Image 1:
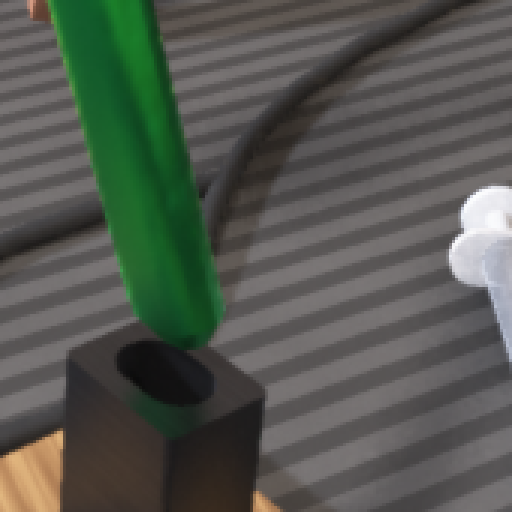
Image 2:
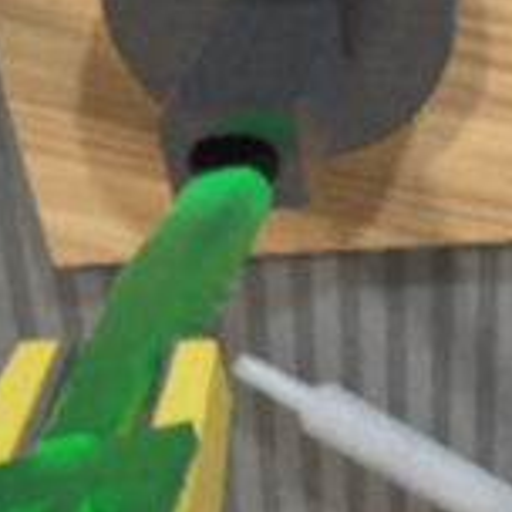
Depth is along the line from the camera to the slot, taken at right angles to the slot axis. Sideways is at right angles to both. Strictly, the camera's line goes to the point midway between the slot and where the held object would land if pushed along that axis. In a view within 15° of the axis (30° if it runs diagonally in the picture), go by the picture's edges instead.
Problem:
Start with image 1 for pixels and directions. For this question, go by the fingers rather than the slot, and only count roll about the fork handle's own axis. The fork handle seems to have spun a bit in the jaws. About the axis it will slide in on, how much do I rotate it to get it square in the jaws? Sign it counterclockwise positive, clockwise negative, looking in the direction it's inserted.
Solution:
-11.0°
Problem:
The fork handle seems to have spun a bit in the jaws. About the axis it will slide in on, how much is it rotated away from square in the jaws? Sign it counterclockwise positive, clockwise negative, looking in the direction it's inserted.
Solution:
11.0°
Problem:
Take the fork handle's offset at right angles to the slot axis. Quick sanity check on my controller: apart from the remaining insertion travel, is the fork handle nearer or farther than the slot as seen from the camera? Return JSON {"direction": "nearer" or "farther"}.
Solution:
{"direction": "farther"}
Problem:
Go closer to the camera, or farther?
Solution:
Closer.
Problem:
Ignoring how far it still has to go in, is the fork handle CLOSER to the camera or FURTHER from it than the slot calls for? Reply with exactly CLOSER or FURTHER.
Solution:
FURTHER
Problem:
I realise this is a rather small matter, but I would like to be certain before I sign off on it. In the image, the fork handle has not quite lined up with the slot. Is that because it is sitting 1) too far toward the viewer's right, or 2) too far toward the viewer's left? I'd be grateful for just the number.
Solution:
1
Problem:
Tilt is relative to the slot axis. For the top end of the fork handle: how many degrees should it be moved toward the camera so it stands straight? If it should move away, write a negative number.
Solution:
-5.7°
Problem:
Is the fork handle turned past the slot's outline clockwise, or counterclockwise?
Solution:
counterclockwise
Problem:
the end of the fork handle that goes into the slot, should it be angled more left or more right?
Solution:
left
